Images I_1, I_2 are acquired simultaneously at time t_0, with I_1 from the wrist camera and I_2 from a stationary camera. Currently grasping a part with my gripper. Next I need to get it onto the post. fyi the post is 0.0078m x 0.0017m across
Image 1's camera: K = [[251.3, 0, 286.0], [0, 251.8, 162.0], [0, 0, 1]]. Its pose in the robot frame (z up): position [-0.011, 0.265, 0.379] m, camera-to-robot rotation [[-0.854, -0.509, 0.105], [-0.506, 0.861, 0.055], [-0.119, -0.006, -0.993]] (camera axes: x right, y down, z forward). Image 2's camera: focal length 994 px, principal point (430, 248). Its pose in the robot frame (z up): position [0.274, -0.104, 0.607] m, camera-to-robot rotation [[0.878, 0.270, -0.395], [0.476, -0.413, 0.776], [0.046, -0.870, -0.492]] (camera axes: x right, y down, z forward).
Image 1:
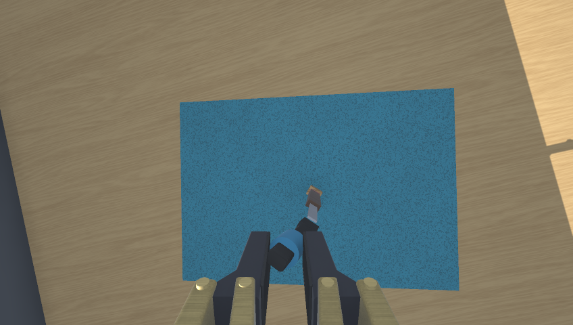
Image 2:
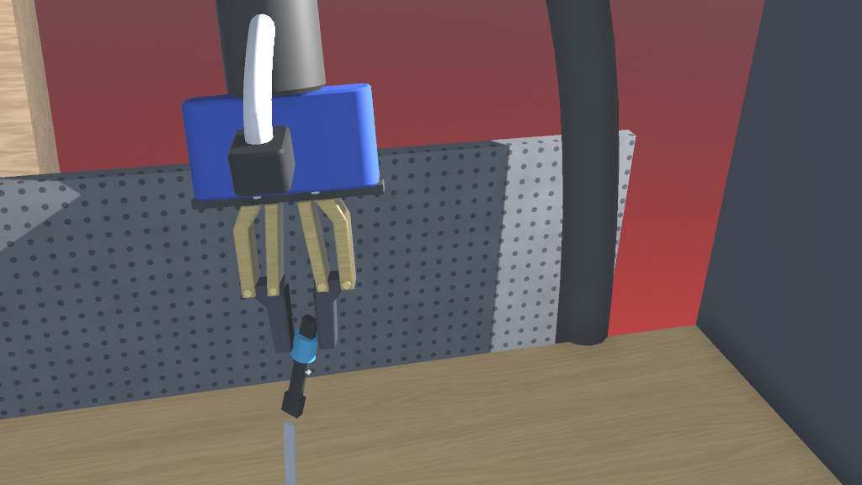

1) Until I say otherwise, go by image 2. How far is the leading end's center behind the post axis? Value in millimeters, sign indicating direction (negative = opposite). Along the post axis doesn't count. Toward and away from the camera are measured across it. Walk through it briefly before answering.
Image 2: leading end at (291, 411), post at (289, 423)
Image 1: leading end at (309, 225), post at (312, 219)
Let g be the gap along the axis, d the offset away from image 2's camera, and s the offset to the right in image 2
s ≈ 1.9 mm
In image 2 it looks 7.5 mm out along the axis: 0.77 g + 0.64 d = 7.5
In image 1 it looks 4.4 mm out along the axis: 0.21 g + 0.96 d + 0.18 s = 4.4
Solving: g = 7.6 mm, d = 2.6 mm
=> 2.6

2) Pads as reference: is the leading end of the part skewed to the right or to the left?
left

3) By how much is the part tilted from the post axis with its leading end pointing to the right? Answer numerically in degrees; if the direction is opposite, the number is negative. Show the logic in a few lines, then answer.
Leading end at (291, 411)
50 mm back along its center line: (304, 350)
If it were straight, that would be at (289, 348)
The difference has a component of 14.1 px to the right
At about 1.63 px/mm, that's 14.1 / 1.63 = 8.7 mm
Its back end leans asin(8.7 / 50) = 10° that way, so its leading end points to the left
=> -10

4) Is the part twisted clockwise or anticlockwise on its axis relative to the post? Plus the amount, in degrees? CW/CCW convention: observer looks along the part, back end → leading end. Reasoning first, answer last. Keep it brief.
Across its leading end, its midline runs from (283, 407) to (299, 416)
Matched to the post, that would run from (283, 407) to (299, 416)
So it's rolled about 0°
=> 0°

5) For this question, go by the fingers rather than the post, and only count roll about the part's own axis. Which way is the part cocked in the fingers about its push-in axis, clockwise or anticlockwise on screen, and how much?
clockwise, 31°

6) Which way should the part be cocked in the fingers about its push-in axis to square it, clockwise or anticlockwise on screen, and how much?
anticlockwise, 31°

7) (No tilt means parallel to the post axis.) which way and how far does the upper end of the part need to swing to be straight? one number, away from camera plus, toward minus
+2°

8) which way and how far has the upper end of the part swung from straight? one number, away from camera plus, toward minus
-2°
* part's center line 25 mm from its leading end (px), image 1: (301, 233)
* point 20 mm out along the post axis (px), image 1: (311, 225)
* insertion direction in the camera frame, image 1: [0.12, 0.01, 0.99]
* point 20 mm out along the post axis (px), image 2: (288, 399)
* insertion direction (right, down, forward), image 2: [-0.05, 0.87, 0.49]
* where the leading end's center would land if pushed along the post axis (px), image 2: (292, 421)
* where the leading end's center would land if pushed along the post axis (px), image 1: (310, 223)

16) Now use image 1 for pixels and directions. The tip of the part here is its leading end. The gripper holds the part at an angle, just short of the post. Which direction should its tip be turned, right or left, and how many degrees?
Left, 10 degrees

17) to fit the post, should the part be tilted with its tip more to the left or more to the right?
left
